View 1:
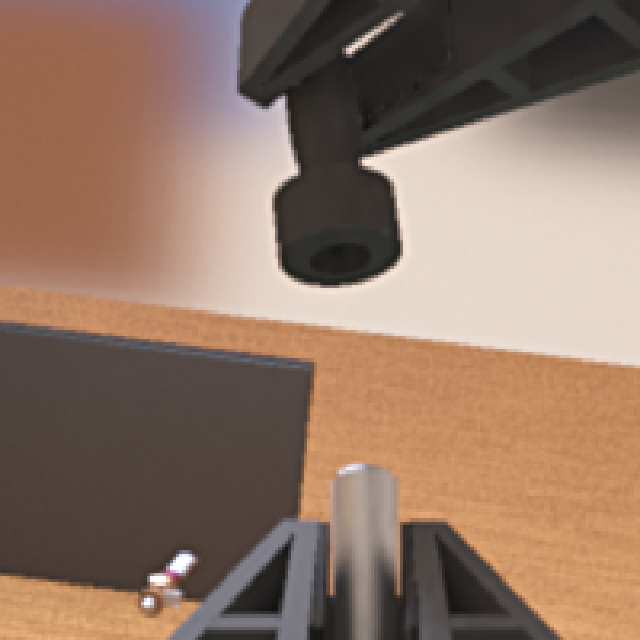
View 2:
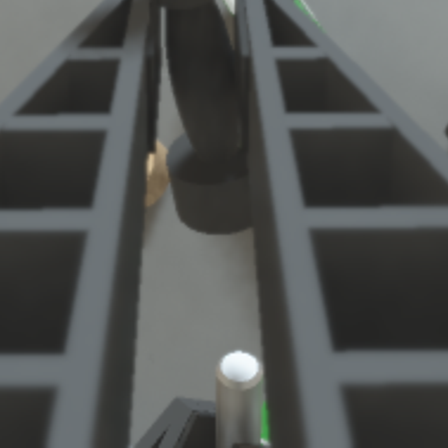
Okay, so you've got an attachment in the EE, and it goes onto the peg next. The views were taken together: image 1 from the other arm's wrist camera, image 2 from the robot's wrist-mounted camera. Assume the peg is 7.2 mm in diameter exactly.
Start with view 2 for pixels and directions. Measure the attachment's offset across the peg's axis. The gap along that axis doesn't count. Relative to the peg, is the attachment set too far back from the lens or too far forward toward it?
Too far back from the lens, 1.9 mm.

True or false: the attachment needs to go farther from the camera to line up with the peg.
False

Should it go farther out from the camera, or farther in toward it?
Farther in toward the camera, 1.9 mm.

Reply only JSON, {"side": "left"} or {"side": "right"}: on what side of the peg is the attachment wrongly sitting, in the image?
{"side": "left"}

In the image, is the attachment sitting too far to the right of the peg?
No

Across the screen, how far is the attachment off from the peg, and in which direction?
2.1 mm to the left

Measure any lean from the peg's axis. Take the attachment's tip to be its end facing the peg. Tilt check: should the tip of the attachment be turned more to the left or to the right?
left

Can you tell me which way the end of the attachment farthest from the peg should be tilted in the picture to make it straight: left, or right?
Right
